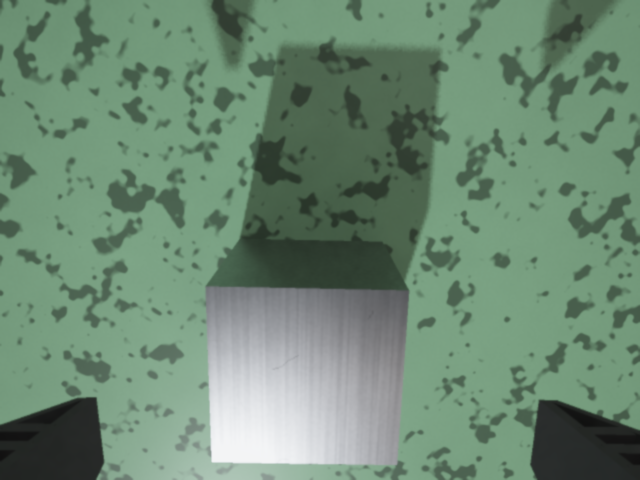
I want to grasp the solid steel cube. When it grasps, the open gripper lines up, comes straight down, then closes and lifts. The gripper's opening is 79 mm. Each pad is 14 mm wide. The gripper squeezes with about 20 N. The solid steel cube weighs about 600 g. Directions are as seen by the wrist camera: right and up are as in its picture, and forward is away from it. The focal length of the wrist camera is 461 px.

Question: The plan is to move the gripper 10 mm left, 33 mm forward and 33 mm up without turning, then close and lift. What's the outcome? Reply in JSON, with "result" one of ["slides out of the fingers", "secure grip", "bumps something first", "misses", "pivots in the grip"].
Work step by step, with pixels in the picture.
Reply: Open fingertips: [123, 248] and [435, 250]
Their height above the table: 21 mm
Way in: clear.
The fingers overlap it by 22 mm from their tips.
Width at the pads: 42 mm
Once gripped, the pads press on it head-on.
Weight: about 600 g
Center of mass: [308, 337], 21 mm horizontally from the middle of where it's gripped
The pads can hold that.
Answer: {"result": "secure grip"}

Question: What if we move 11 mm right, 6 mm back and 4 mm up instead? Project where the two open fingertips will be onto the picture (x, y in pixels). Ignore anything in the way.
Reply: [151, 422] and [615, 425]

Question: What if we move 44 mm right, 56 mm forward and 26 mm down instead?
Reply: [333, 439] and [592, 441]
